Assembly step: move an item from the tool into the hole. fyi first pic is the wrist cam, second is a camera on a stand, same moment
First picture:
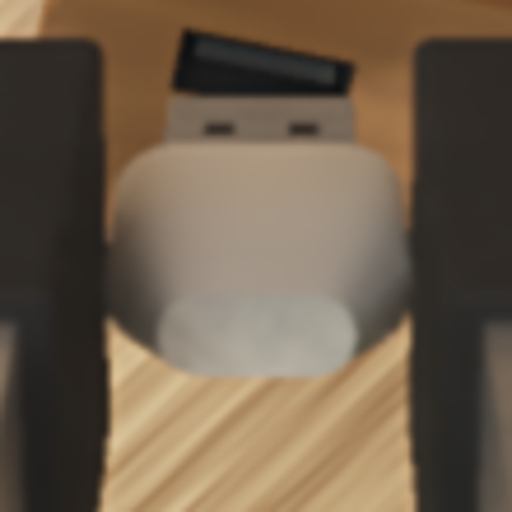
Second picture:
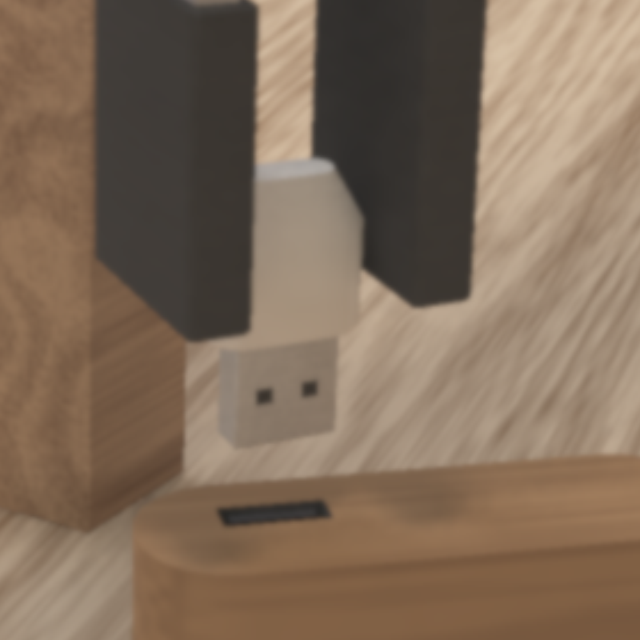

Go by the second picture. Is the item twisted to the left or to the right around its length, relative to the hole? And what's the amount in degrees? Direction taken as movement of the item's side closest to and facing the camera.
12° right

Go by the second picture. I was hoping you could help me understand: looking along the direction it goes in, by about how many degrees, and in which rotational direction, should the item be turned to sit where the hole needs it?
12° clockwise

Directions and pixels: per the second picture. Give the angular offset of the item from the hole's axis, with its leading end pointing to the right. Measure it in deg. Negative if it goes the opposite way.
0

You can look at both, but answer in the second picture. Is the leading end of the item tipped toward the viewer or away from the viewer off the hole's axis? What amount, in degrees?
0°
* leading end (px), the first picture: [261, 128]
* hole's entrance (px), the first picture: [263, 76]
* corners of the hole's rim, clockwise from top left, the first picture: [182, 27], [357, 62], [342, 125], [168, 90]
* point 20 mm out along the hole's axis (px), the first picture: [260, 193]
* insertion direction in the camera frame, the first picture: [0.00, -0.29, 0.96]
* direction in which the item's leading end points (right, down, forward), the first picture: [0.00, -0.29, 0.96]
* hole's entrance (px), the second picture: [274, 513]
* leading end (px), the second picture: [276, 433]
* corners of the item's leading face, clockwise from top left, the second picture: [217, 434], [317, 416], [336, 432], [234, 450]
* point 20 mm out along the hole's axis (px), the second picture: [279, 343]
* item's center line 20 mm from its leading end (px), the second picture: [281, 259]
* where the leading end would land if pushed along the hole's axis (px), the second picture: [274, 512]
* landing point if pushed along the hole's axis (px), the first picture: [263, 75]

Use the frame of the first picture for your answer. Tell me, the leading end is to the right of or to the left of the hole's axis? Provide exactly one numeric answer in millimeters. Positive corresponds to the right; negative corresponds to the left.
0.0
